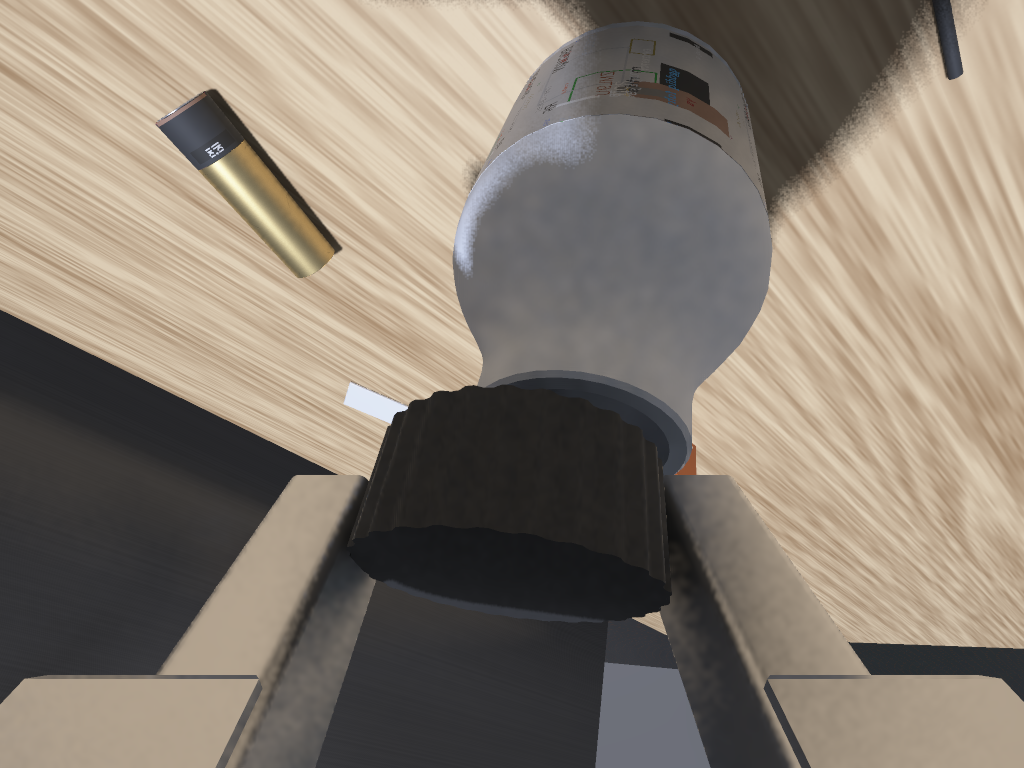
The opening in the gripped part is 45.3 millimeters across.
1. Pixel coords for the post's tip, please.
(574, 444)
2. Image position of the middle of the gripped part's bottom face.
(520, 466)
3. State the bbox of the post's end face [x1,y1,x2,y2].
[472, 377, 687, 493]
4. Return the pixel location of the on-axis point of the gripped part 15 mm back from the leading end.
(509, 549)
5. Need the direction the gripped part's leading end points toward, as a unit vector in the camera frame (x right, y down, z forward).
[0.13, -0.79, 0.60]
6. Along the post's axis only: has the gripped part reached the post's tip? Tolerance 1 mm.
No
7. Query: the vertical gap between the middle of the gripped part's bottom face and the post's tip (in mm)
9.1
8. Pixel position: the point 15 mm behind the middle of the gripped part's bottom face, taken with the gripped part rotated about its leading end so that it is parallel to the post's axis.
(501, 547)
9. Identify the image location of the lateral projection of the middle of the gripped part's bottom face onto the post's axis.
(567, 486)
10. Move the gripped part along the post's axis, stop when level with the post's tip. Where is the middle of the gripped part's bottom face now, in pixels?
(530, 425)
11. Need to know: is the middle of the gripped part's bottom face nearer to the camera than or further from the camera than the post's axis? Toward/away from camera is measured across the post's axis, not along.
Nearer
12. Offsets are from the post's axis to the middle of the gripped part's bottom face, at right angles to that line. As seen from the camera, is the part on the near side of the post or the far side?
near
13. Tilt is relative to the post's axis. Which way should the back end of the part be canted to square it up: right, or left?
It should be canted left.
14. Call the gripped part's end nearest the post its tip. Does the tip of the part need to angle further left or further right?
Further right
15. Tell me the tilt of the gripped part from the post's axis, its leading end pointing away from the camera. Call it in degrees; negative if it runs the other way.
0
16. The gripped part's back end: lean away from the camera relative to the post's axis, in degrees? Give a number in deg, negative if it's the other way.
0
